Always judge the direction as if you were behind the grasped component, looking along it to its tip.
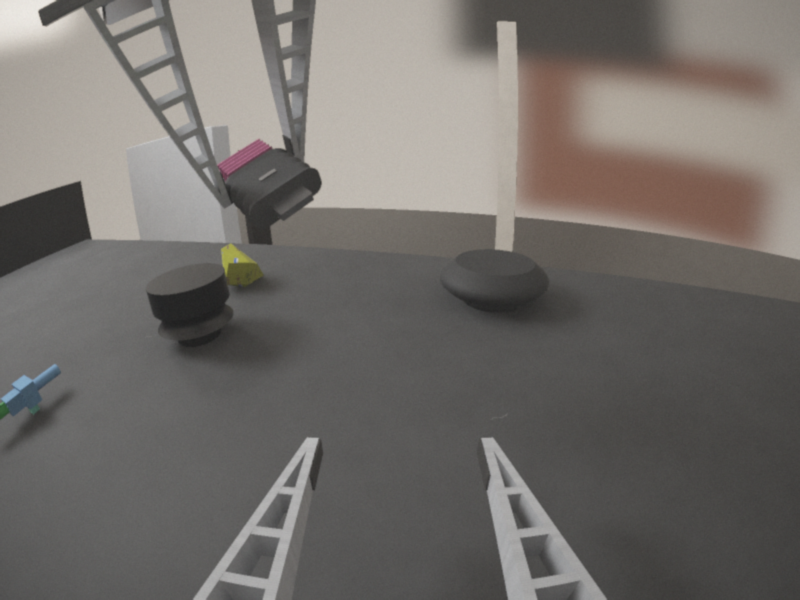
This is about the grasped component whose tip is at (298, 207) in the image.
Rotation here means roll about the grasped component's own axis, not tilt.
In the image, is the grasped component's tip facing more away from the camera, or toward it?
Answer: Toward
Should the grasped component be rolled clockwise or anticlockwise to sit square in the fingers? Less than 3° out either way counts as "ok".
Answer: Anticlockwise
